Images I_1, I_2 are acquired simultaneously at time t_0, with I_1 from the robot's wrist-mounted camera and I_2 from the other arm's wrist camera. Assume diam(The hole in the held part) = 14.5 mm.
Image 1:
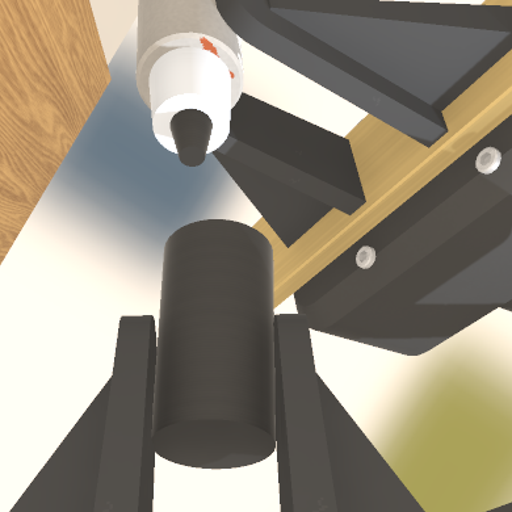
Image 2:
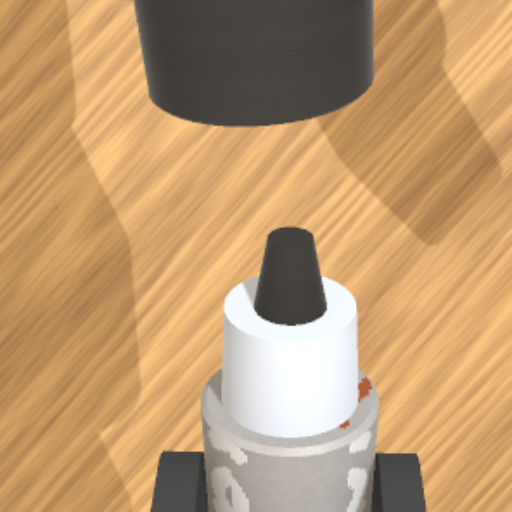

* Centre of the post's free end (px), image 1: [192, 156]
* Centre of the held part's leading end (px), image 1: [218, 253]
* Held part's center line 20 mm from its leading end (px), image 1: [215, 368]
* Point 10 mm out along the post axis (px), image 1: [193, 203]
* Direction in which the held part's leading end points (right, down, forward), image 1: [0.00, -0.89, 0.46]
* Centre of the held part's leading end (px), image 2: [261, 84]
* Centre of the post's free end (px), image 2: [290, 237]
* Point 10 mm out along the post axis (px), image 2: [290, 126]
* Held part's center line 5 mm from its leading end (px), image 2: [255, 11]
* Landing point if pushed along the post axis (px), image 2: [264, 271]
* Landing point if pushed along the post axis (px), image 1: [215, 180]
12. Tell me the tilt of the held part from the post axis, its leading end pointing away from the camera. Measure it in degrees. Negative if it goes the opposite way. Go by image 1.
-3
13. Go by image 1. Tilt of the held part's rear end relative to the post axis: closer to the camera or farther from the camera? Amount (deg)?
3 degrees farther
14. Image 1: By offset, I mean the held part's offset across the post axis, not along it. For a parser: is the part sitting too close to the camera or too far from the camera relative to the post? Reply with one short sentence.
It is too far from the camera.
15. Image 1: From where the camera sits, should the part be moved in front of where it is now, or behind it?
in front
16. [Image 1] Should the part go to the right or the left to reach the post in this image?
The left
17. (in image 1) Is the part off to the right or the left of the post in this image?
The right
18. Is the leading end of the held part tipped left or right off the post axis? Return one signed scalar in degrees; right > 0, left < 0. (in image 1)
3
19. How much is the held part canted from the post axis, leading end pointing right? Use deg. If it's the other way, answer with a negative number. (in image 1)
3
